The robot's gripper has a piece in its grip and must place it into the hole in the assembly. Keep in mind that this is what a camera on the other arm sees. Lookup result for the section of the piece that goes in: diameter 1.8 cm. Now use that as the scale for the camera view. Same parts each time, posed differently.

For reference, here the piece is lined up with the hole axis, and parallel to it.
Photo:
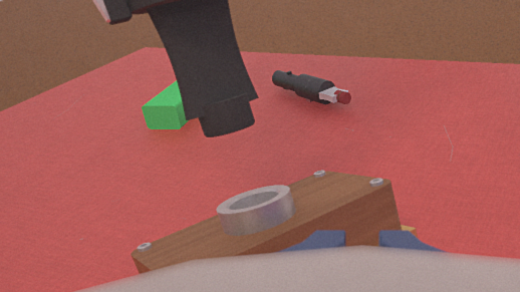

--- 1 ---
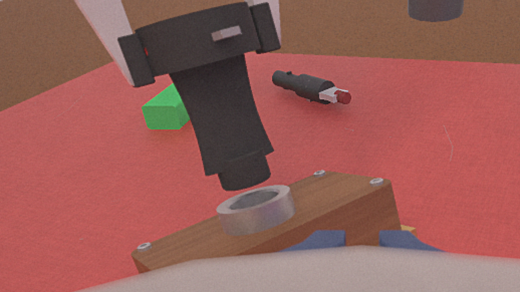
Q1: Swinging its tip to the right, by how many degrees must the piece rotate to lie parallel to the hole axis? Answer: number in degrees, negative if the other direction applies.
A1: -0.2

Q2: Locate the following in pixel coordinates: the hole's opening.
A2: (253,198)

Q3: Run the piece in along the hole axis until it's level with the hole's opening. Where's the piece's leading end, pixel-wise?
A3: (252,198)

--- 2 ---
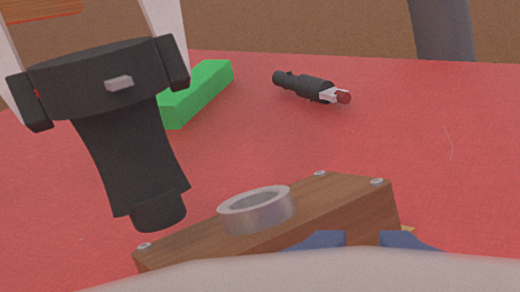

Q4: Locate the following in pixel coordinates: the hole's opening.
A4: (253,198)

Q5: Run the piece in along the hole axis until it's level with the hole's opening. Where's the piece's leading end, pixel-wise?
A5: (165,229)

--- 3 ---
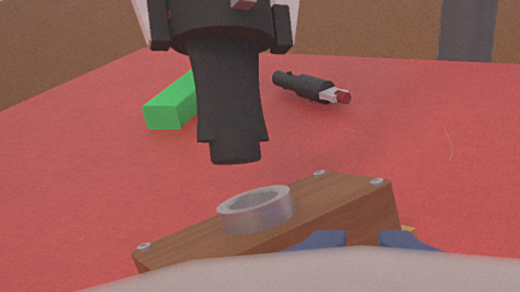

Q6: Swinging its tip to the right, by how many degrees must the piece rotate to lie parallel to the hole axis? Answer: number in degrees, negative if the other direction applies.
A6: 11.9

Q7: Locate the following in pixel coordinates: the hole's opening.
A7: (253,198)

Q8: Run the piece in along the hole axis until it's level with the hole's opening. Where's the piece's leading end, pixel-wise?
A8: (248,196)

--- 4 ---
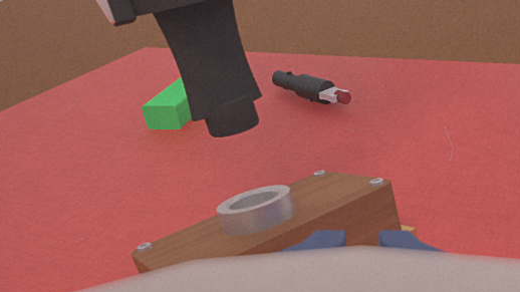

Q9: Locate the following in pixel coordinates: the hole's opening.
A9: (253,198)

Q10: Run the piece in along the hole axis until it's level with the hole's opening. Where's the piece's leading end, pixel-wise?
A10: (256,194)

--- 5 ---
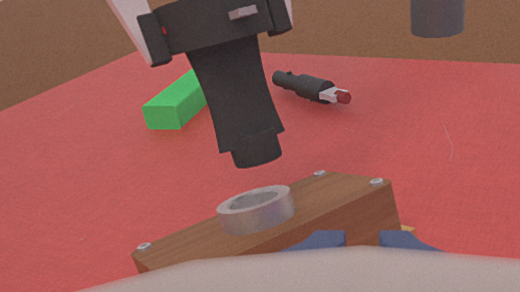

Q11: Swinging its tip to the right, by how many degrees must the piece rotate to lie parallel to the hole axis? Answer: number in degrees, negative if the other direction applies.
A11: 0.0

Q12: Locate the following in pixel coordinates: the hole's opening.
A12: (253,198)

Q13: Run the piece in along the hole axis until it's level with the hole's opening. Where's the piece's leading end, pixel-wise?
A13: (268,188)

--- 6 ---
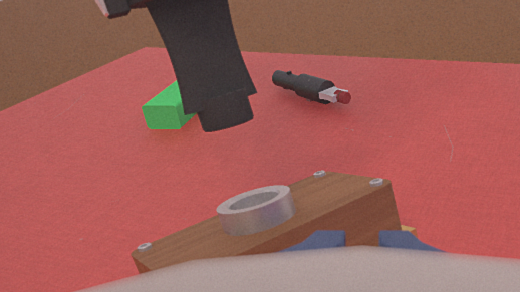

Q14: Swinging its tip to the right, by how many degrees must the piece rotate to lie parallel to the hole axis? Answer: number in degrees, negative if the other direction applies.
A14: 0.1

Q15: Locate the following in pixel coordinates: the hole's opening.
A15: (253,198)

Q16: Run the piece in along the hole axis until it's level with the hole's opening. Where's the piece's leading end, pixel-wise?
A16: (253,198)
